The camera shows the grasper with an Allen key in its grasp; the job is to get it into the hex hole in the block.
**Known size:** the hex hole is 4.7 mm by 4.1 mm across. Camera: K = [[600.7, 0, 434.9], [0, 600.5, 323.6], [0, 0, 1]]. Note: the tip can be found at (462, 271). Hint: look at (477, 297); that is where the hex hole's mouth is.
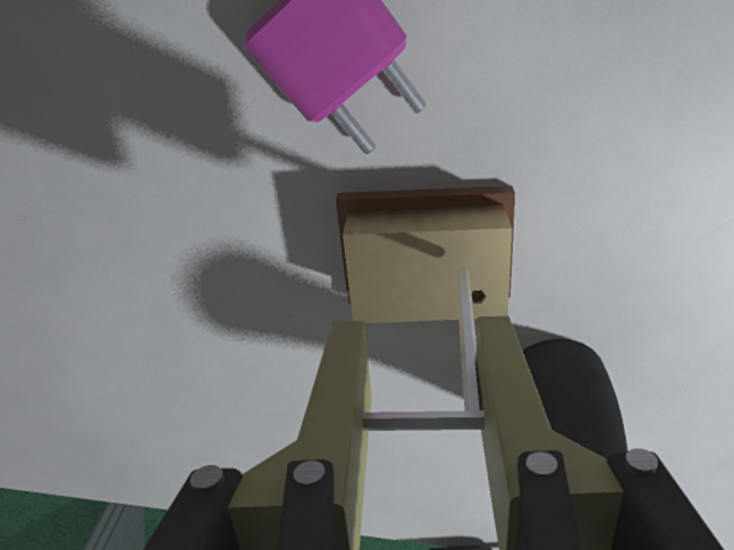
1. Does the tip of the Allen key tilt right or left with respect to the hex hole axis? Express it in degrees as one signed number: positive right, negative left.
+2
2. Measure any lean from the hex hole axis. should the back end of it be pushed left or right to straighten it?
right
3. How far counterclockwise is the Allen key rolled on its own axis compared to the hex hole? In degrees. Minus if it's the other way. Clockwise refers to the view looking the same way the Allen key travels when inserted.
-1
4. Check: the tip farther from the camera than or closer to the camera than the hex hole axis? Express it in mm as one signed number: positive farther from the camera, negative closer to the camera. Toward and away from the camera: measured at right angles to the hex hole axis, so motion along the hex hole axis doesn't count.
-13.3
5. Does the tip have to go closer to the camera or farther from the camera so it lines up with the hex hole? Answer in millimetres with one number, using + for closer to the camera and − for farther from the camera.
-13.3
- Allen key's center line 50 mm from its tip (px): (471, 378)
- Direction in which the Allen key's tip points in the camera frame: [0.00, -0.54, 0.84]
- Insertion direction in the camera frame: [-0.04, -0.54, 0.84]
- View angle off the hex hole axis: 31 degrees
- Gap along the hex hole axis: 6.9 mm
